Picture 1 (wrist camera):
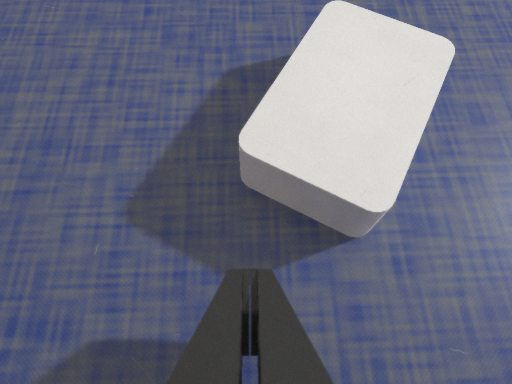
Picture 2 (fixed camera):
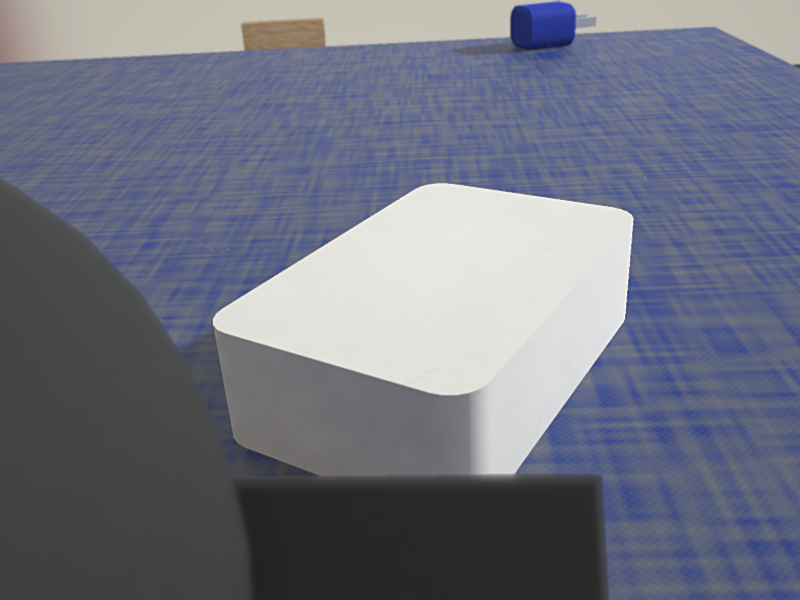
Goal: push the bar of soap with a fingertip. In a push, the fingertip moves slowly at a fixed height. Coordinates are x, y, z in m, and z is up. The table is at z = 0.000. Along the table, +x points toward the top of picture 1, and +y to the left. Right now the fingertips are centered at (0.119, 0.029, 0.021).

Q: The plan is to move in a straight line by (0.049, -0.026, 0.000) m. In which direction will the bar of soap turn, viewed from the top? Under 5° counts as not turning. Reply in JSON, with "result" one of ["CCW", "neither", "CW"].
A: {"result": "neither"}

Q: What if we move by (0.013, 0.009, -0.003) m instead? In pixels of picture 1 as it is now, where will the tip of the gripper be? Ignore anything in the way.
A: (224, 252)

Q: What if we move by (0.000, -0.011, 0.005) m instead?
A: (284, 286)
